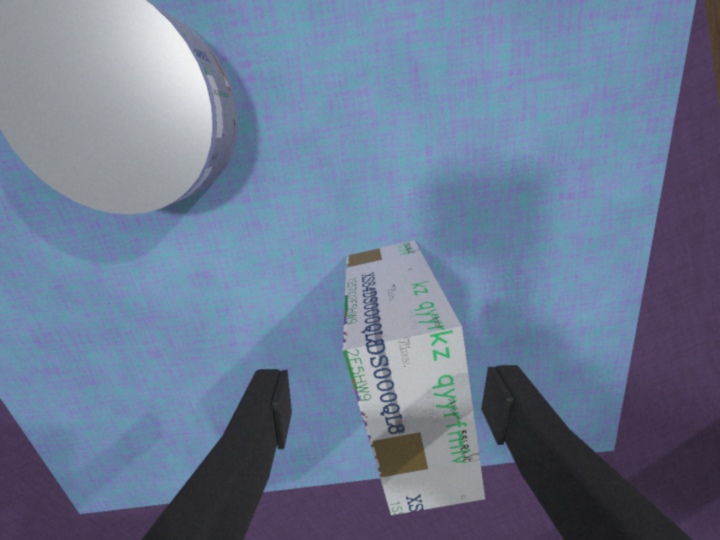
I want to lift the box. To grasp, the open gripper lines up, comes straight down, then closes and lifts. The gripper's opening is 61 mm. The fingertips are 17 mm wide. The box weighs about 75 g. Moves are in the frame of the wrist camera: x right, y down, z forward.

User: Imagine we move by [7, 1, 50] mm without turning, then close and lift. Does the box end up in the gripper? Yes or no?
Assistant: Yes
